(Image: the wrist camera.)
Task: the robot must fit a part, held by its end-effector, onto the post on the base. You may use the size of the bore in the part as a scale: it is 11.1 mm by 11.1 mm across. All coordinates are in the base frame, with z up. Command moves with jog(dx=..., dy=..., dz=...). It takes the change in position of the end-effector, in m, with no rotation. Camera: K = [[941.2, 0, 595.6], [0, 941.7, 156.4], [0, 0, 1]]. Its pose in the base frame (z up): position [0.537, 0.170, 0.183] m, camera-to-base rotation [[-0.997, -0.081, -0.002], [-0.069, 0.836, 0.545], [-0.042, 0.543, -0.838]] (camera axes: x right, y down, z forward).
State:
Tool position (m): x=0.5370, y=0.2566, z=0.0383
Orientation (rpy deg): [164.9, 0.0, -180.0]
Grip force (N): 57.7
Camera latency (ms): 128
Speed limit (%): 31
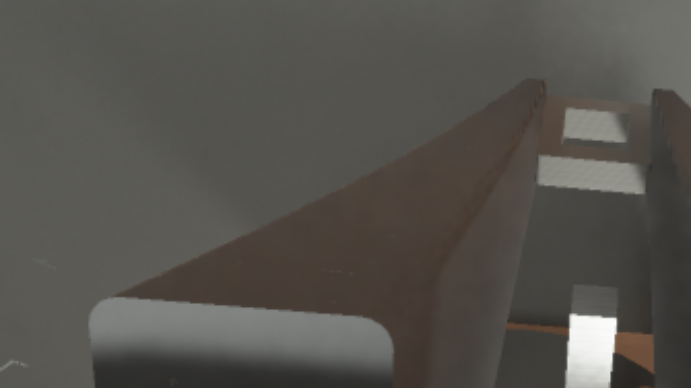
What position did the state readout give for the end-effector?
x=0.5370, y=0.2566, z=0.0383
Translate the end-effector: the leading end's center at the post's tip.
jog(dx=-0.0023, dy=0.0269, dz=0.0064)
